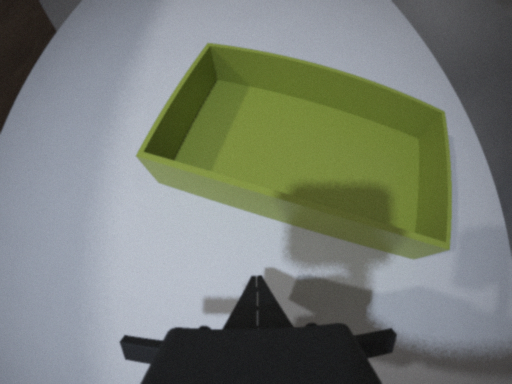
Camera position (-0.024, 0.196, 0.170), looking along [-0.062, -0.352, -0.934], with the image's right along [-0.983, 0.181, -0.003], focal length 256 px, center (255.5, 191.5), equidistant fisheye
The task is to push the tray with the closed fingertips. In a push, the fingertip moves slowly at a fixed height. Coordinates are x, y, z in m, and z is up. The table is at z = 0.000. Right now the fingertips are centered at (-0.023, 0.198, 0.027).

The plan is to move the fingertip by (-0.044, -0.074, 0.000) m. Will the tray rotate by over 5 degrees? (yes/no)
no

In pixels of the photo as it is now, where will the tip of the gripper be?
(303, 157)

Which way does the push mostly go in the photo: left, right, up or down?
up

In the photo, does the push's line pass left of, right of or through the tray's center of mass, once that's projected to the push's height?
Through it

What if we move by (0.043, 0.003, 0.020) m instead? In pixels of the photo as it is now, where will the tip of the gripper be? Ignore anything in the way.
(170, 307)
